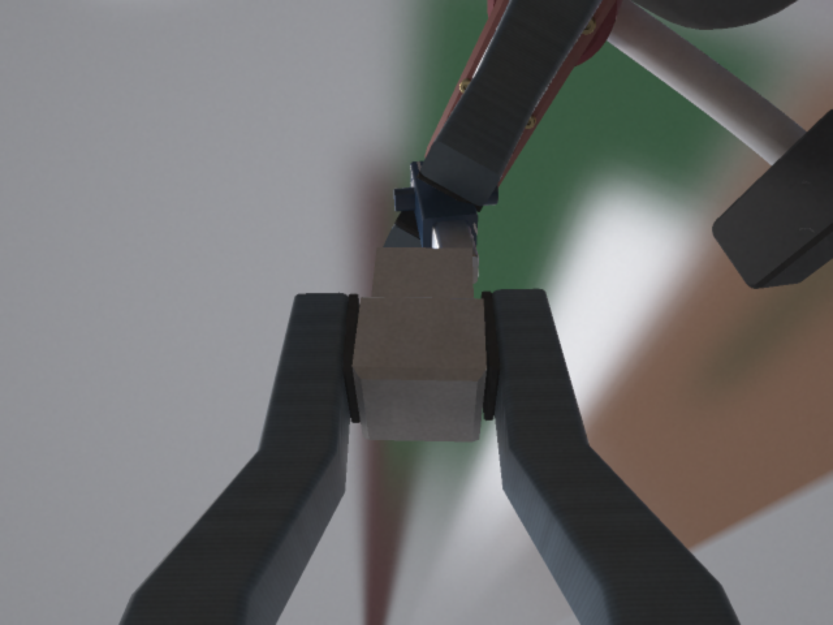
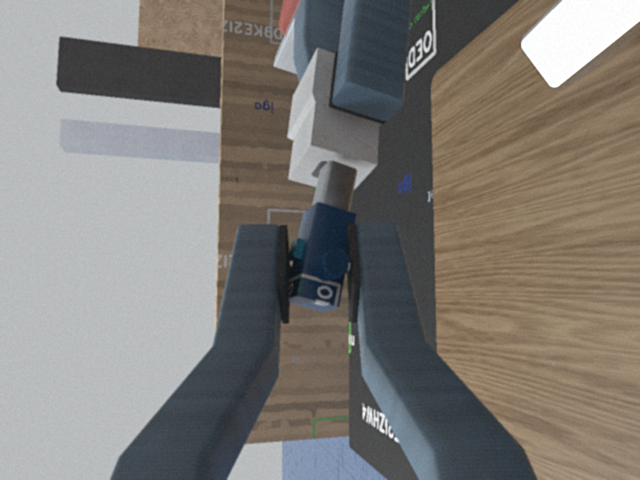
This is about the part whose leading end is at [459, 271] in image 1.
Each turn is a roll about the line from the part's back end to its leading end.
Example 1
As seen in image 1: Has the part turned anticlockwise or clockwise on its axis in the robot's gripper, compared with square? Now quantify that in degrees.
Anticlockwise, 20°
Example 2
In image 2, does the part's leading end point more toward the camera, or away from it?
Away
